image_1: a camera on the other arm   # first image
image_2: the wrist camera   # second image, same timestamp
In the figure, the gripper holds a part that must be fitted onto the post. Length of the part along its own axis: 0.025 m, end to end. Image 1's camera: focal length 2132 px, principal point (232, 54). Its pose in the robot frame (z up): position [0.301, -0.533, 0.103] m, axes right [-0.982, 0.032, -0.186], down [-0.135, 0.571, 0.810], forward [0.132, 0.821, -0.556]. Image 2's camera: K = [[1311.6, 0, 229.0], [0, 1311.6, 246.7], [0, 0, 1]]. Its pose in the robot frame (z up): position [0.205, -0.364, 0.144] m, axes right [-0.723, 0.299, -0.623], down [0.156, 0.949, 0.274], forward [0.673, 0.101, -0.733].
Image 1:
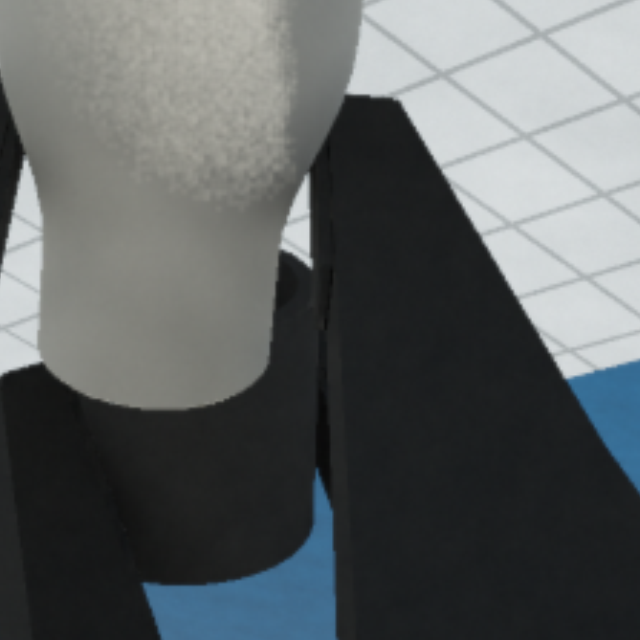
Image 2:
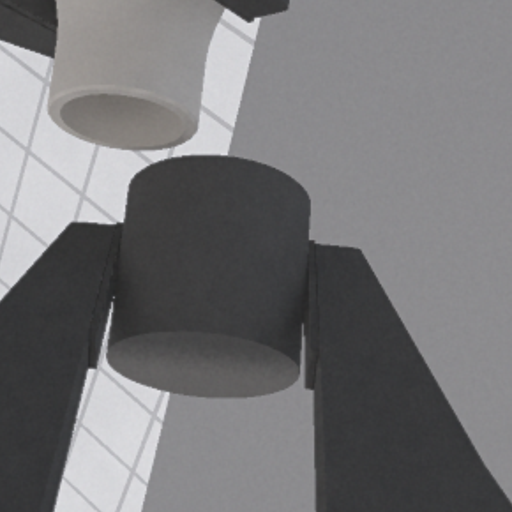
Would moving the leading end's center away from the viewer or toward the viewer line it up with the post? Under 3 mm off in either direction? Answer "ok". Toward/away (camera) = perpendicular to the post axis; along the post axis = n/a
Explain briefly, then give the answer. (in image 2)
Image 2: leading end at (219, 197), post at (122, 121)
Image 1: leading end at (184, 281), post at (153, 350)
Let g be the gap along the axis, d the offset away from image 2's camera, and s the offset to the right in image 2
s ≈ 14.3 mm
In image 2 it looks 8.7 mm out along the axis: 0.92 g + 0.4 d - 0.02 s = 8.7
In image 1 it looks -6.7 mm out along the axis: 0.87 g - 0.39 d - 0.31 s = -6.7
Solving: g = 3.7 mm, d = 14.0 mm
So: toward
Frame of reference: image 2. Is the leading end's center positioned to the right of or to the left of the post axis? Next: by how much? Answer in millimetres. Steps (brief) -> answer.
Leading end at (219, 197), post at (122, 121)
Gap along the axis ≈ 3.7 mm
Pushed straight on, it lands at (221, 173)
Its miss has a component of 105.0 px to the right
Scale that way ≈ 7.32 px/mm
Offset = 105.0 / 7.32 = 14.3 mm
So: right, 14.3 mm
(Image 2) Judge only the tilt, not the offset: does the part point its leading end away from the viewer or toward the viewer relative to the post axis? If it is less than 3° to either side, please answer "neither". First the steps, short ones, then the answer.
If it were straight, the part would be seen about 69° from end-on
It's seen about 63° from end-on
Its rear end leans 69 - 63 = 6° toward the viewer, so its leading end points away from the viewer
So: away
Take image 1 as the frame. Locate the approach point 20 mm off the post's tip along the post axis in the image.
(139, 543)
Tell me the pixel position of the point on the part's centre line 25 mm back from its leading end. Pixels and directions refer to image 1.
(183, 512)
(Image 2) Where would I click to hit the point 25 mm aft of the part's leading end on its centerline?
(202, 364)
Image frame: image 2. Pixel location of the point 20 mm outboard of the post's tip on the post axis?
(102, 265)
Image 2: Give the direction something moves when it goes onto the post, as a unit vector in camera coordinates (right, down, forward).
[0.10, -0.94, 0.32]
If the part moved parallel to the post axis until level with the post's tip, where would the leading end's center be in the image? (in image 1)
(187, 246)
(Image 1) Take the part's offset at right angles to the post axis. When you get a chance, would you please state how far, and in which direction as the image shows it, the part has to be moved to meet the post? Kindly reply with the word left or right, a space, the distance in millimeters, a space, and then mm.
left 2.4 mm
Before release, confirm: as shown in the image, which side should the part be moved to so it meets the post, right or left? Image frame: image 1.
Left
